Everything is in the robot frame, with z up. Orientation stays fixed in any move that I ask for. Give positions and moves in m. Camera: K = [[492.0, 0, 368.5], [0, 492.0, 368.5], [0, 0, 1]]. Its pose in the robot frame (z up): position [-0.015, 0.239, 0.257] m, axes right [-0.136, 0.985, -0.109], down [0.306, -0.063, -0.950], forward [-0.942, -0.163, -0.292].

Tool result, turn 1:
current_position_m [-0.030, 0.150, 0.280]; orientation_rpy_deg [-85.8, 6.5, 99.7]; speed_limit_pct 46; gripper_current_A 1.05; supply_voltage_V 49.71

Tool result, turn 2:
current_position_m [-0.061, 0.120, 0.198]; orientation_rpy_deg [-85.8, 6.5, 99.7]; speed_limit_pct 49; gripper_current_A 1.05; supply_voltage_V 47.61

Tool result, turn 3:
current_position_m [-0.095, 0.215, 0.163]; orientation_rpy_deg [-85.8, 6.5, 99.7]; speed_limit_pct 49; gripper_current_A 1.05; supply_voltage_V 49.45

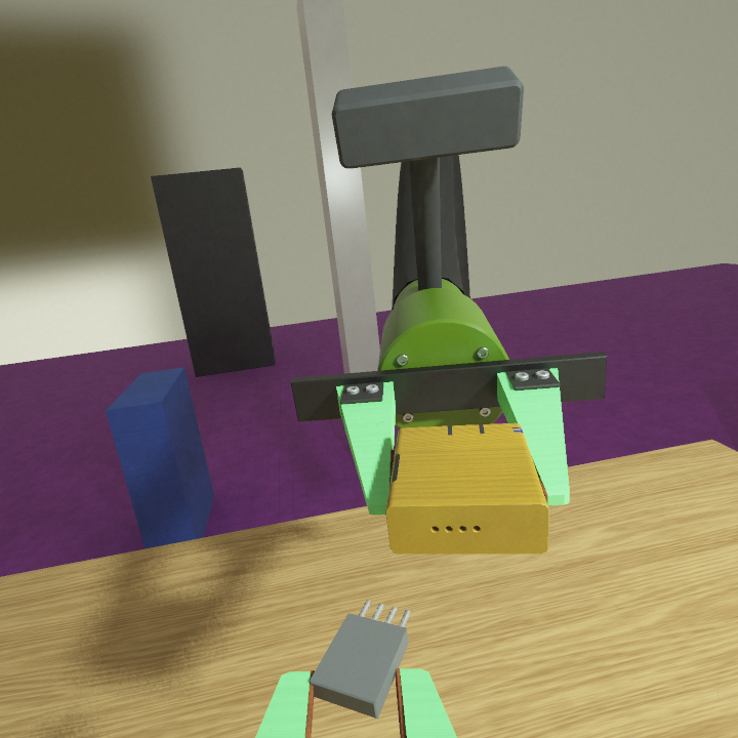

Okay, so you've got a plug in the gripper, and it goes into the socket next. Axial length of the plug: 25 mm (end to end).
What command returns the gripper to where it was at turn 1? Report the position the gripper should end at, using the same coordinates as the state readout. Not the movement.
[-0.030, 0.150, 0.280]
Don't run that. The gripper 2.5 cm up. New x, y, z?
[-0.095, 0.215, 0.188]
